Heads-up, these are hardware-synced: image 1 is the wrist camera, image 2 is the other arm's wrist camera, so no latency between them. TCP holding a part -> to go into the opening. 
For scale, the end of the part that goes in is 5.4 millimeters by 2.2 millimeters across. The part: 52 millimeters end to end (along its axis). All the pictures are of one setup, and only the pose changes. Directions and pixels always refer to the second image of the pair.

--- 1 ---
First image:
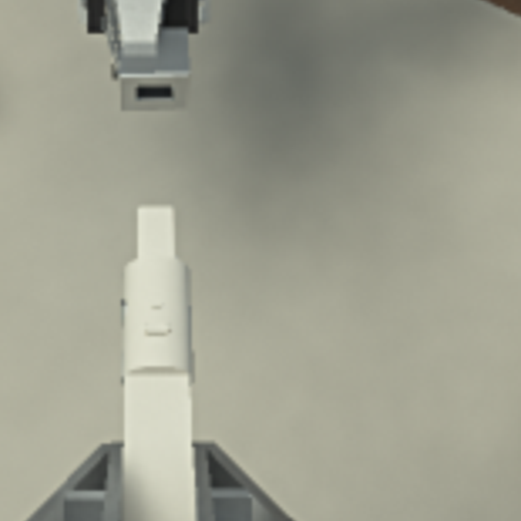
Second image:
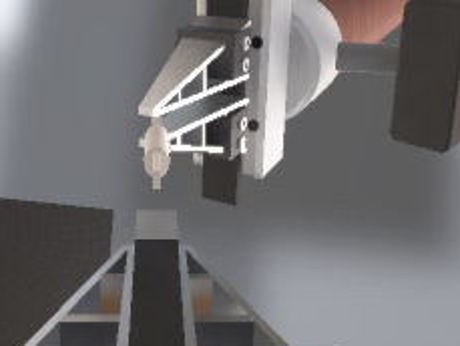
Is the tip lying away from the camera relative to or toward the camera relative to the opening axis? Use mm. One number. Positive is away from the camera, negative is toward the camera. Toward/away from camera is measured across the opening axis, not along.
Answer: 0
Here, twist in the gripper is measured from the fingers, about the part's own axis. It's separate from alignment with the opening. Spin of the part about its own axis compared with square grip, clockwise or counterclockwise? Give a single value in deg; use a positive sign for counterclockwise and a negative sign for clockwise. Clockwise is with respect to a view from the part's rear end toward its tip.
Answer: 0
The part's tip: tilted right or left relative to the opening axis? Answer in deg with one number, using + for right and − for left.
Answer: 0
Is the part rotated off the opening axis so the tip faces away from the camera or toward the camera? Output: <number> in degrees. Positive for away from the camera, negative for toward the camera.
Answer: 0
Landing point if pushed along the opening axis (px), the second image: [156, 233]

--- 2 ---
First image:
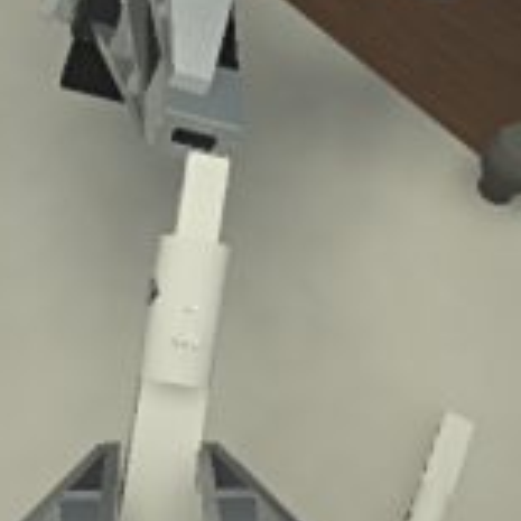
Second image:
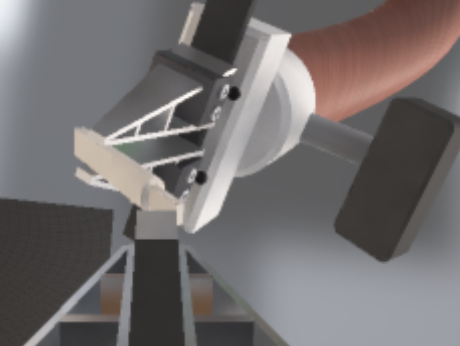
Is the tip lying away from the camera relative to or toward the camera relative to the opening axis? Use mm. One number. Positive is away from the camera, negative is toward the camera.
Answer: 0
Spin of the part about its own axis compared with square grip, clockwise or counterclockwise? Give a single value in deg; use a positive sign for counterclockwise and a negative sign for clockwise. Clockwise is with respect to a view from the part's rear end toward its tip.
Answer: -11
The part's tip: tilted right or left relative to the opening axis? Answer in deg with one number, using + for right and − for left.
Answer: +33
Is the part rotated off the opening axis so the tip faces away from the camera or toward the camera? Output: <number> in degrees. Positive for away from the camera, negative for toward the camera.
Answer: +2
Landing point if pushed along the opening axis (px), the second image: [180, 233]

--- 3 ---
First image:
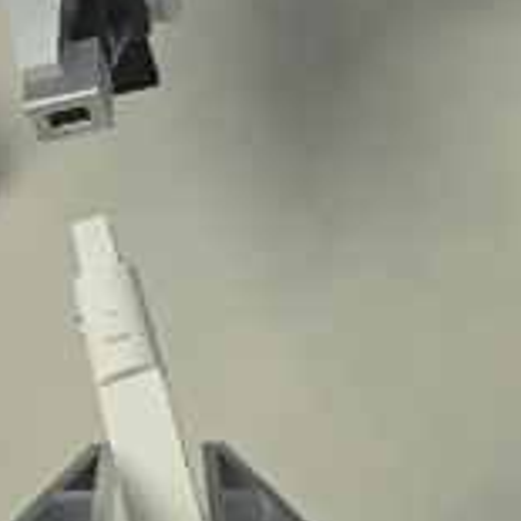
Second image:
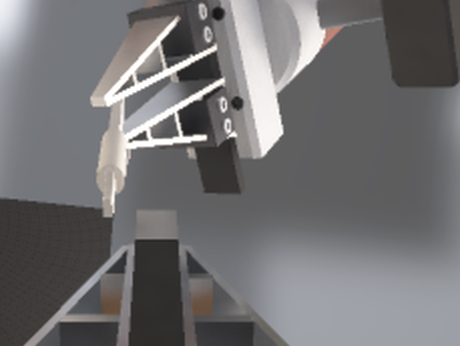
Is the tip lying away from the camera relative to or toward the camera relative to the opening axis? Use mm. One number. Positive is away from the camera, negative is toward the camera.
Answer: +1
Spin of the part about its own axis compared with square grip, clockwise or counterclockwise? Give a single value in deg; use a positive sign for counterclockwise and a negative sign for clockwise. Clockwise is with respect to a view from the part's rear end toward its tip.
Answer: +14
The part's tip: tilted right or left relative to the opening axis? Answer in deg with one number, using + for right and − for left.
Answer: +1
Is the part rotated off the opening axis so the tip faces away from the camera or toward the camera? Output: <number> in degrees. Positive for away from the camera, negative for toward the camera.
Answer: +10
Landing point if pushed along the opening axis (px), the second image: [103, 233]

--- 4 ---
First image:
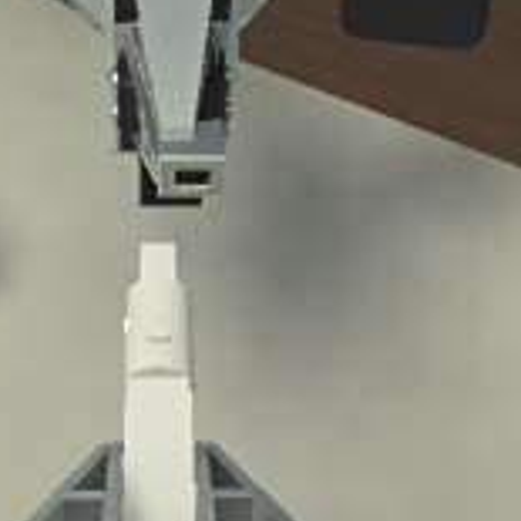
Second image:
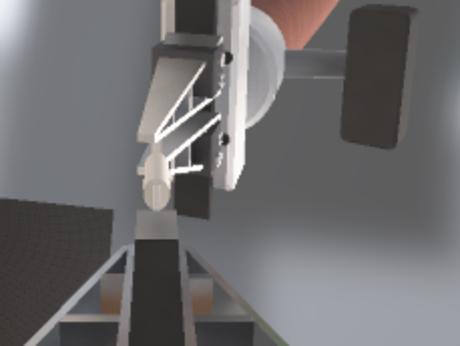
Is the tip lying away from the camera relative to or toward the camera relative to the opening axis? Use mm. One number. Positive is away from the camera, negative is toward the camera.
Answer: +6
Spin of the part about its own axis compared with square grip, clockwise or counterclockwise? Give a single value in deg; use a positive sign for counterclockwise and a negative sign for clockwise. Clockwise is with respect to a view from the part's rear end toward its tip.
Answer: 0
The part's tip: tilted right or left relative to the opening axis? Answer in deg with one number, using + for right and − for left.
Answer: 0
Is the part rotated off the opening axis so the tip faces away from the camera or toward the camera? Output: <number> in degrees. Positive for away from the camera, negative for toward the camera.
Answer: 0
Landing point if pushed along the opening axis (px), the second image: [156, 257]

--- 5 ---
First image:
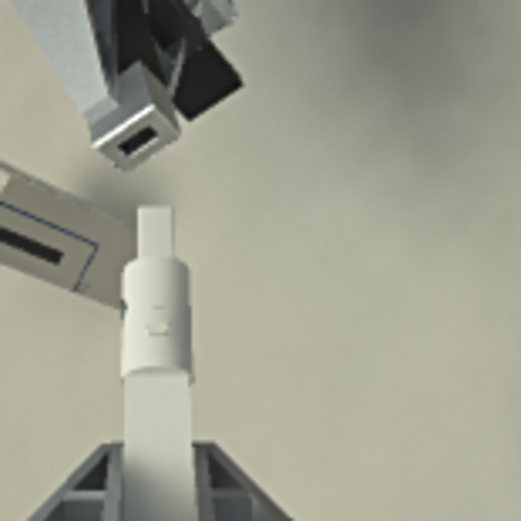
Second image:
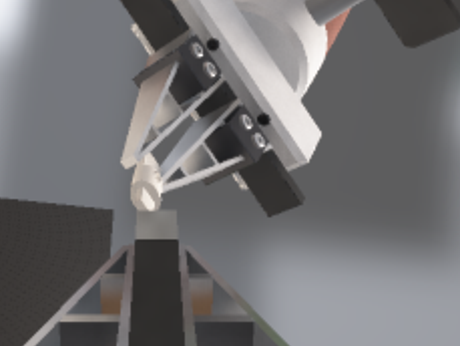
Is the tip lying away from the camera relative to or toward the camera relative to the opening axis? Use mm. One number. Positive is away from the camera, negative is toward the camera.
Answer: +1
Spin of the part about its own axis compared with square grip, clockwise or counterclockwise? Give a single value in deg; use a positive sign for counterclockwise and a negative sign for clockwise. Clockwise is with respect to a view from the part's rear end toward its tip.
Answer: 0
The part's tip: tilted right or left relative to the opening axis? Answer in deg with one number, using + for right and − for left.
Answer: -1
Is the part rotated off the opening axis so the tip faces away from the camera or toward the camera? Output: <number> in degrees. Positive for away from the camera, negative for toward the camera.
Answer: -11
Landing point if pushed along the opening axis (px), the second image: [142, 239]
